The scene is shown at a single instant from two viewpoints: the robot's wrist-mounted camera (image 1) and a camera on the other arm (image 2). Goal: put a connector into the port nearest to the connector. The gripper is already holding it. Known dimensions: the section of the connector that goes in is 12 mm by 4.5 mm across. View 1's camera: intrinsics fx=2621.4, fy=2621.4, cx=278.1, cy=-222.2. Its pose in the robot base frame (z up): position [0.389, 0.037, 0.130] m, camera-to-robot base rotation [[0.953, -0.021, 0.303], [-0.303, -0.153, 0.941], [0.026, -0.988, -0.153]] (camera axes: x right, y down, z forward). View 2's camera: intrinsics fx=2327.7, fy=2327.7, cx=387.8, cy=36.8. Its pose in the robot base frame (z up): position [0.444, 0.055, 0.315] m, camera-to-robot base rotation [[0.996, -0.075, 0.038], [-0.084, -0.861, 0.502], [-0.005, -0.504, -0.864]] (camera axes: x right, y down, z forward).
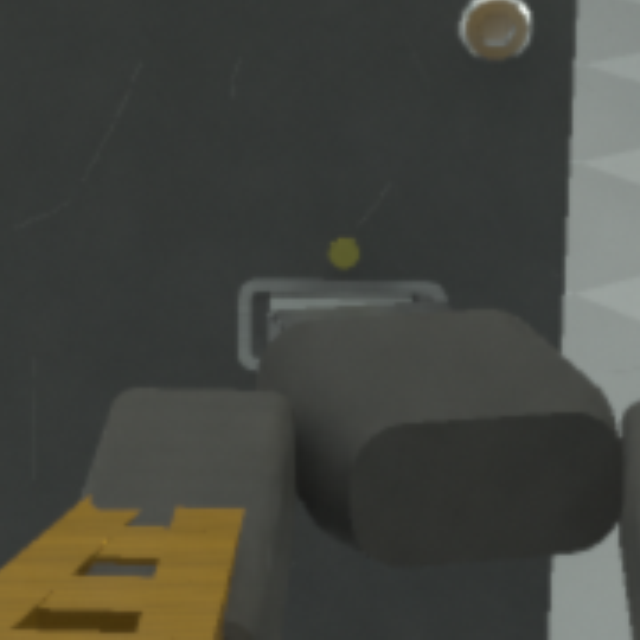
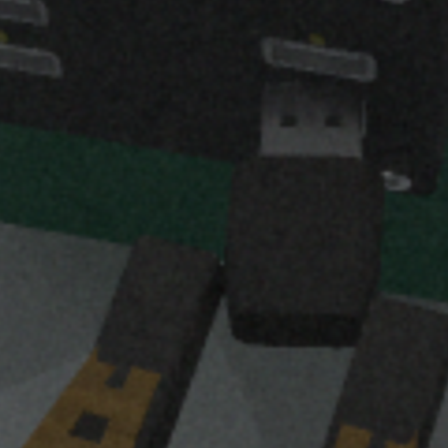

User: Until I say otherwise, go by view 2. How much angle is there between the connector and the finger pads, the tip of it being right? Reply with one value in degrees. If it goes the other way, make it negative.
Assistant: -14
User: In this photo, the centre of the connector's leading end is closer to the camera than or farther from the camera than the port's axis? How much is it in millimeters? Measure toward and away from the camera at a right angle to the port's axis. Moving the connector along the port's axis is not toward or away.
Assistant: Closer, 1 mm
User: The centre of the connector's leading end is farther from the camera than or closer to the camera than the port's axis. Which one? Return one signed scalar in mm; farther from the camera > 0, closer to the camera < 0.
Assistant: -1
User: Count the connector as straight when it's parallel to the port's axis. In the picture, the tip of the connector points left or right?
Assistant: left
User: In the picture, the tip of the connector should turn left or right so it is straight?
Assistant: right
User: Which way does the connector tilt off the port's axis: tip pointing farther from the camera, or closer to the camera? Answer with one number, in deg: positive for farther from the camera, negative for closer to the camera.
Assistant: 8
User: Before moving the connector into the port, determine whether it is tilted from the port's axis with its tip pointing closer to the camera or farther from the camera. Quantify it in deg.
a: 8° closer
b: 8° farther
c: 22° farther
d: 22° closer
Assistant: b
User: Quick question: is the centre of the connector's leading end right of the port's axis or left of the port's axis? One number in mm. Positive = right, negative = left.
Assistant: 1
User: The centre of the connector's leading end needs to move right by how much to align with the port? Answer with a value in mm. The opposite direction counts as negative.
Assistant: -1
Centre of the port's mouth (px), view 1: [341, 326]
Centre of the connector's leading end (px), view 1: [357, 338]
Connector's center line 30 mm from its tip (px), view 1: [474, 473]
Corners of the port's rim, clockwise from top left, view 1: [251, 290], [433, 293], [431, 361], [249, 358]
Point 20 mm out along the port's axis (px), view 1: [358, 445]
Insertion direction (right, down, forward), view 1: [-0.03, -0.15, 0.99]
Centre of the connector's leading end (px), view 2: [315, 93]
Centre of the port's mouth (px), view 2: [318, 59]
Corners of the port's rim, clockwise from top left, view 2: [269, 41], [367, 57], [368, 77], [270, 60]
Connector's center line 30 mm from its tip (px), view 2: [298, 307]
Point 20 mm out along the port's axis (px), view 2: [283, 203]
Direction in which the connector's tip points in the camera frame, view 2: [0.04, -0.80, 0.60]
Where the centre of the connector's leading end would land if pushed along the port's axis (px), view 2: [324, 55]
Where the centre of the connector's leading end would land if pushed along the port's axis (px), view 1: [352, 309]
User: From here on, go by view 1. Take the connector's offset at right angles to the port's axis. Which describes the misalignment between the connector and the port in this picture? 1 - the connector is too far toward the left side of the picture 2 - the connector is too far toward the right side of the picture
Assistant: 2
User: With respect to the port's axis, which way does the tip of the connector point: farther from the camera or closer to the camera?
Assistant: Farther
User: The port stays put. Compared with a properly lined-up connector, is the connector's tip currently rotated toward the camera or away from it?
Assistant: The tip is rotated 5° away from the camera.
